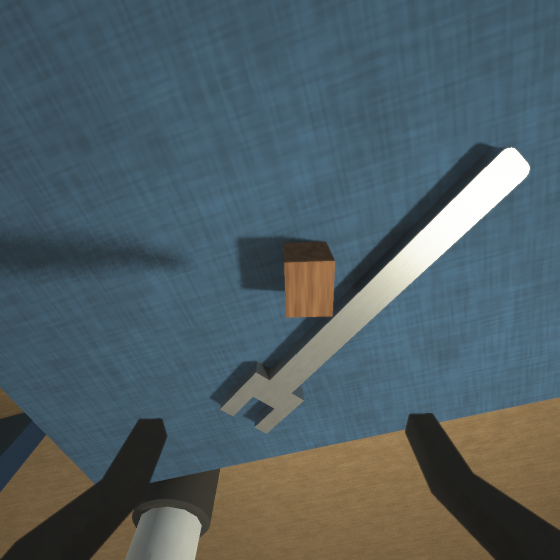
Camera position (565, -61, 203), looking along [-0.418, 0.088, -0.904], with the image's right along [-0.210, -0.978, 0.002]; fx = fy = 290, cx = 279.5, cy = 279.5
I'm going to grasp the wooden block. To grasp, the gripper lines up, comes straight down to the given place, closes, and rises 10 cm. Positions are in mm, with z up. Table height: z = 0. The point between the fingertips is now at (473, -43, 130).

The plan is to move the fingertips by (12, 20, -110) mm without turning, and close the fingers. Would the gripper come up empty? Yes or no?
Yes
